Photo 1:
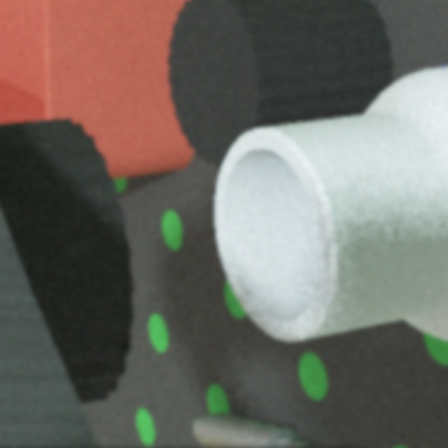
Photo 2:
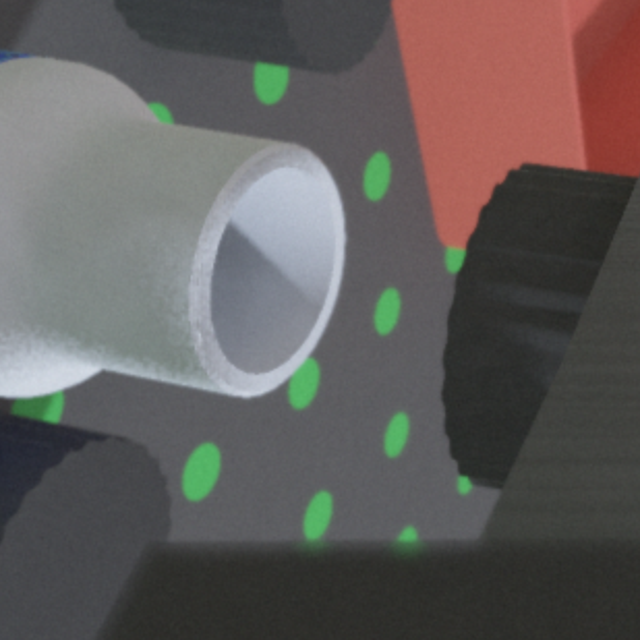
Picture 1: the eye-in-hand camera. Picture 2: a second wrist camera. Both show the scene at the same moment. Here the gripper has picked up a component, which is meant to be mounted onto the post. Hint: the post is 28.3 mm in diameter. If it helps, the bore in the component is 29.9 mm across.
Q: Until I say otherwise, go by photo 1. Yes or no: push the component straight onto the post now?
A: No. Swing the component's rear end 2° toward the bottom of the picture and 3° to the near side, pivoting on its leading end. Move the component 1 mm toward the bottom of the picture and 1 mm to the far side. Then guide it straight on.
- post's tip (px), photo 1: (268, 235)
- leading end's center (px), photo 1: (77, 258)
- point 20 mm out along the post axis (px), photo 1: (132, 258)
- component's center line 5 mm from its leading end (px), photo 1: (38, 263)
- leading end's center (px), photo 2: (510, 323)
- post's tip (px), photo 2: (277, 270)
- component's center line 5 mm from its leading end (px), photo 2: (554, 329)
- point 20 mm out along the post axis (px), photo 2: (443, 301)
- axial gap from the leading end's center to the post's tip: 28 mm
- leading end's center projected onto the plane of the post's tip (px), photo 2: (278, 280)
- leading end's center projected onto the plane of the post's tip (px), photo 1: (270, 227)

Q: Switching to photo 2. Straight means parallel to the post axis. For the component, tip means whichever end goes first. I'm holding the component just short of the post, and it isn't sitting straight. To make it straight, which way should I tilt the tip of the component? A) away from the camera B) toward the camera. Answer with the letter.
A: A

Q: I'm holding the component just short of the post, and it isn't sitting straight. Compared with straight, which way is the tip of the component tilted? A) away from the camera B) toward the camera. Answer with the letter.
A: B
